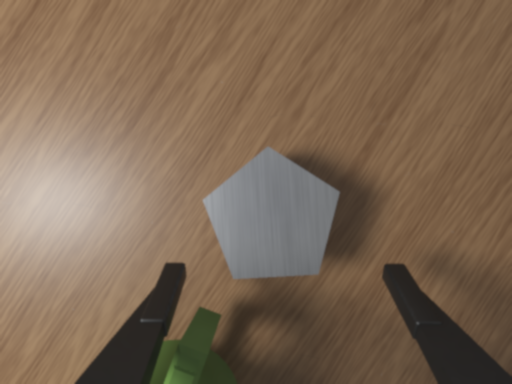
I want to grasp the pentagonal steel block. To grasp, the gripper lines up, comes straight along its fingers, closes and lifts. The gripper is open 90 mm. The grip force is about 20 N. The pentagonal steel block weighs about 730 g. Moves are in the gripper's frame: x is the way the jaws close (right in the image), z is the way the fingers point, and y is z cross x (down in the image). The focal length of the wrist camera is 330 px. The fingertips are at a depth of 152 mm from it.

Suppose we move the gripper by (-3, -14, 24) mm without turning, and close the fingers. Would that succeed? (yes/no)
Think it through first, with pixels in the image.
Open fingertips: (187, 217) and (364, 217)
Their height above the table: 20 mm
Way in: clear.
The fingers overlap it by 19 mm from their tips.
Width at the pads: 57 mm
Once gripped, the pads press on it about 20° from head-on.
Weight: about 730 g
Center of mass: (271, 215)
The pads can hold that.
Answer: yes

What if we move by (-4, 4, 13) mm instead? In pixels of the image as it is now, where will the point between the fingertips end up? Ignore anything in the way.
(273, 259)

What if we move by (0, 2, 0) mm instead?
(283, 274)

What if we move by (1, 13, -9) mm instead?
(287, 307)

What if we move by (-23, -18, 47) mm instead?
(239, 192)

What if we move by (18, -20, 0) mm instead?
(325, 233)

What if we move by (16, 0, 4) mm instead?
(316, 265)
